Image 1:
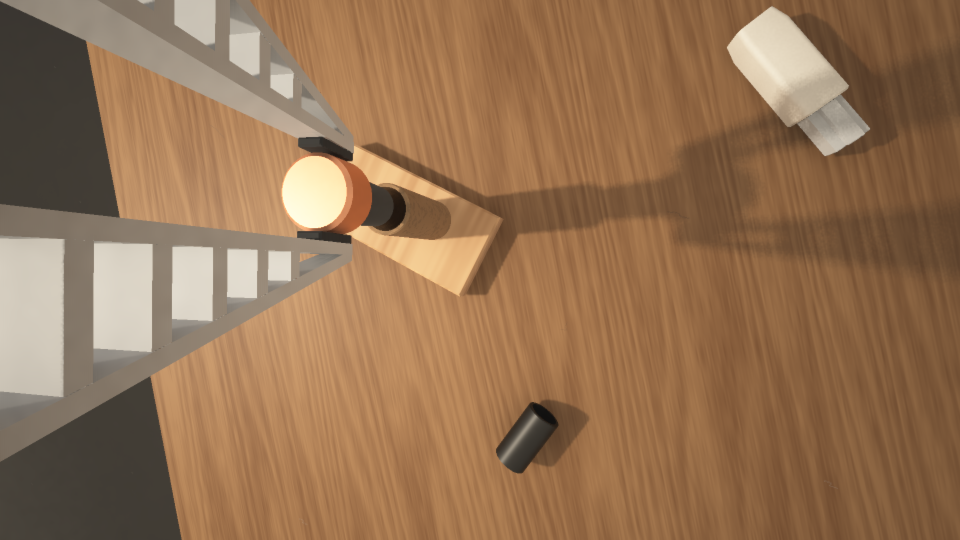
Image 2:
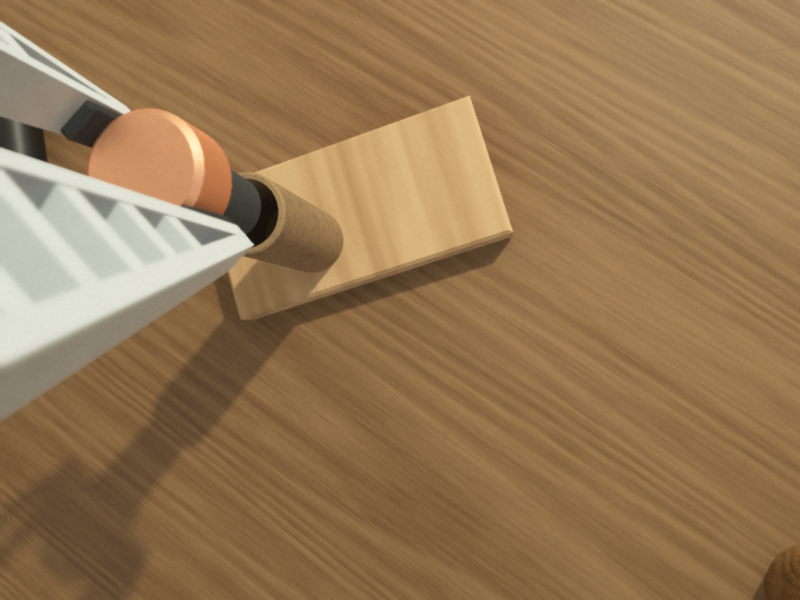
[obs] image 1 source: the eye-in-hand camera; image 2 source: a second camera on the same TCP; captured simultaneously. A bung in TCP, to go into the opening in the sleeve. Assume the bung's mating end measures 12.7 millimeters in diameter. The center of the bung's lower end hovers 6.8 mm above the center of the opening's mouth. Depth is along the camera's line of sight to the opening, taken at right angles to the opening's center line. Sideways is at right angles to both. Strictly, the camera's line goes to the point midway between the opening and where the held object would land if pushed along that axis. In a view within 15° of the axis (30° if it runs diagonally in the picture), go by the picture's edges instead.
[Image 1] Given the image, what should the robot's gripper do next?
It's lined up and straight, so guide it straight in.
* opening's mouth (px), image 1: [385, 208]
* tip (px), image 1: [374, 206]
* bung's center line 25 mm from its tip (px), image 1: [325, 194]
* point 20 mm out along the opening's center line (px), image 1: [351, 200]
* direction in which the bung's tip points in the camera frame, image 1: [0.21, -0.04, 0.98]
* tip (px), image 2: [230, 207]
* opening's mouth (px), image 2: [244, 213]
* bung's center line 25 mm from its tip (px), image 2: [157, 177]
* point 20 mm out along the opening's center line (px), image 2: [195, 193]
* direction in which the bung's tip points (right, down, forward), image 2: [0.18, 0.04, 0.98]
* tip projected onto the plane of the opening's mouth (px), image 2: [245, 213]
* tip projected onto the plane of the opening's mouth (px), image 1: [385, 208]
